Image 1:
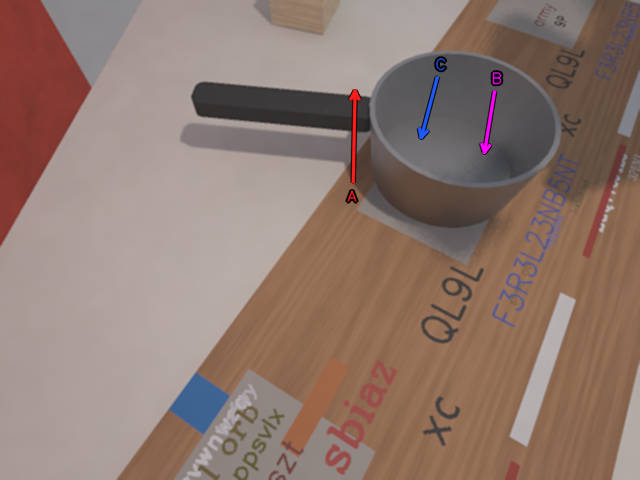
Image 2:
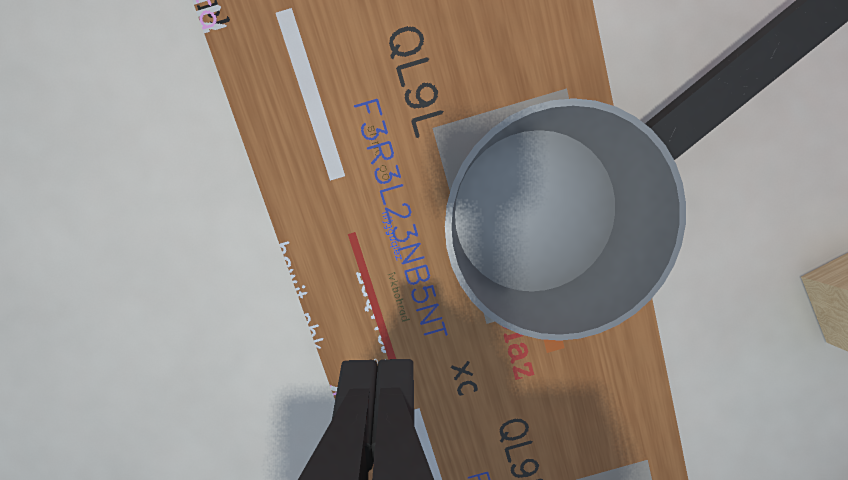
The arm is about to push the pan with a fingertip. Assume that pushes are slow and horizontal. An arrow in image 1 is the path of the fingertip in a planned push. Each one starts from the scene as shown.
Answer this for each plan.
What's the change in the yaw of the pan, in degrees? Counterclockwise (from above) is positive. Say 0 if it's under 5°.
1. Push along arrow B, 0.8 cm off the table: -15
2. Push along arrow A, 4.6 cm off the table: -28
